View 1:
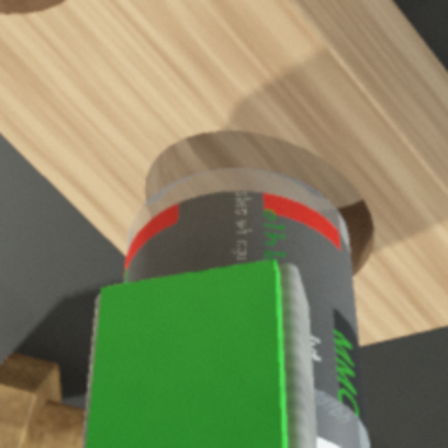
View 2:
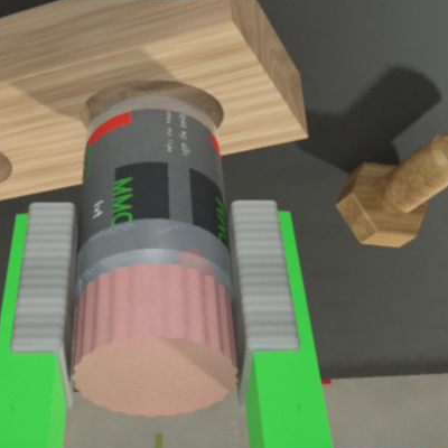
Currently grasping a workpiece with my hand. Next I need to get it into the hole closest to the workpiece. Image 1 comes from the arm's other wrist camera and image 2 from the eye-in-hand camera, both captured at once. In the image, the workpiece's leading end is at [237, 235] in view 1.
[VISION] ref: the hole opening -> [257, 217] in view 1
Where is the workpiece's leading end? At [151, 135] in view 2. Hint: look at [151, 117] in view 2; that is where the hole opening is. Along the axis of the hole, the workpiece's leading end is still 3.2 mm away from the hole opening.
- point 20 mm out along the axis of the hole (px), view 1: [212, 349]
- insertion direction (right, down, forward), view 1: [0.27, -0.67, 0.69]
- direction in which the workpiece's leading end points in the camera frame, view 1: [0.00, -0.66, 0.76]
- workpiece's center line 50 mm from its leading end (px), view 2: [154, 378]
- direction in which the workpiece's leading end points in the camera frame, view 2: [0.00, -0.66, 0.76]
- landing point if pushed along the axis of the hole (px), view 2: [151, 121]
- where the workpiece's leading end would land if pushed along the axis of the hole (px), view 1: [244, 216]

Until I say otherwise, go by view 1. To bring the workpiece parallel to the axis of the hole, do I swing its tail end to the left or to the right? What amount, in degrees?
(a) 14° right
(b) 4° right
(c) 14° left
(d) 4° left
c

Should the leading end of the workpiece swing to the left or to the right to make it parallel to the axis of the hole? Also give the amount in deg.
right, 14°

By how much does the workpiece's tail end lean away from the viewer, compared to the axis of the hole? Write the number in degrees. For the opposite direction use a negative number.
-7

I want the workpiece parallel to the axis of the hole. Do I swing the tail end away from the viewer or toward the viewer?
away

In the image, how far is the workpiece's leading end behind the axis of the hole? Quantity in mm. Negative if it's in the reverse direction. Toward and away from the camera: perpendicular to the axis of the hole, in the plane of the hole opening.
1

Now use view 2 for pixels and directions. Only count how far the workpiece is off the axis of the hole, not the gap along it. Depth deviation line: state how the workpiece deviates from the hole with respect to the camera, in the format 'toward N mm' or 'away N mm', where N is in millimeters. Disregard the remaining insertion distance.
away 2 mm

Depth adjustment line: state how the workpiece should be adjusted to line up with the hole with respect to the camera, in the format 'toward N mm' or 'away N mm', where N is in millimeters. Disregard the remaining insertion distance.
toward 2 mm
